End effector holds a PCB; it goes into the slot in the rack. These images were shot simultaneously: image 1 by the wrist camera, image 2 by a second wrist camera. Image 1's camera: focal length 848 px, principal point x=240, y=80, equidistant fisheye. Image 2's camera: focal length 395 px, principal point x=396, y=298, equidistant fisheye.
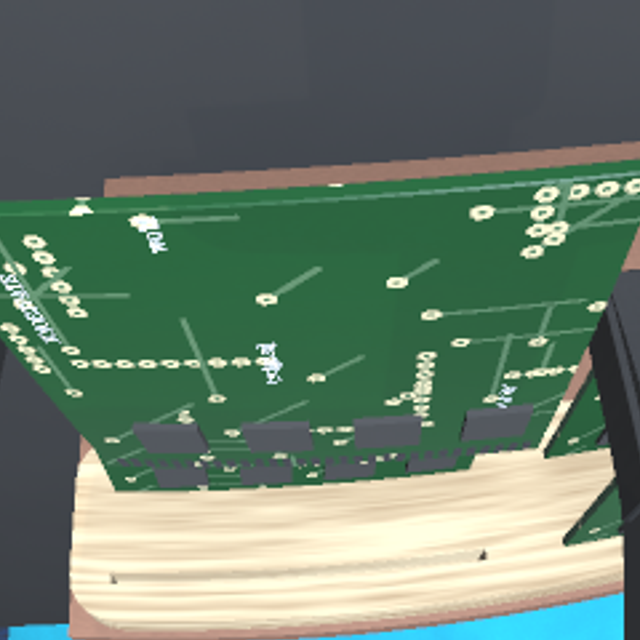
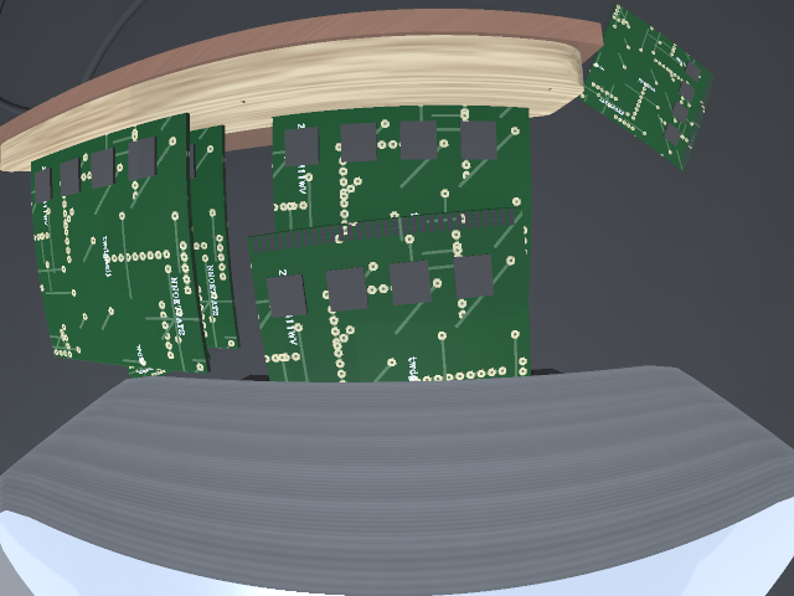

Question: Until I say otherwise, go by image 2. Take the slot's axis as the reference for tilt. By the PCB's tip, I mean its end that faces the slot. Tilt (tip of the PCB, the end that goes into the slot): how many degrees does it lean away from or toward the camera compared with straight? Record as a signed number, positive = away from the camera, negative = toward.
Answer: 5°
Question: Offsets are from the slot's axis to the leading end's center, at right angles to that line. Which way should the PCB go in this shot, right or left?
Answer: It should go right.
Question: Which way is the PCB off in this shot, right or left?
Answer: It's off to the left.
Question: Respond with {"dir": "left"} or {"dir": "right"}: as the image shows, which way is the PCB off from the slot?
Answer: {"dir": "left"}
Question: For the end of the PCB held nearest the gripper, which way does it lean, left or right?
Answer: right
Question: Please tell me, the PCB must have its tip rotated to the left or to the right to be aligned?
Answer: To the right.
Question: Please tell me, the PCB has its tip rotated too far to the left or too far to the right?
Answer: Too far to the left.
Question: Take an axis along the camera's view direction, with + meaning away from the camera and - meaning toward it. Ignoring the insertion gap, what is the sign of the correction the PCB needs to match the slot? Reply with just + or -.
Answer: -
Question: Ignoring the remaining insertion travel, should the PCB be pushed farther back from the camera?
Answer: No.
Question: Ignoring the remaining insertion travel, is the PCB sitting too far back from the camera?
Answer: Yes.
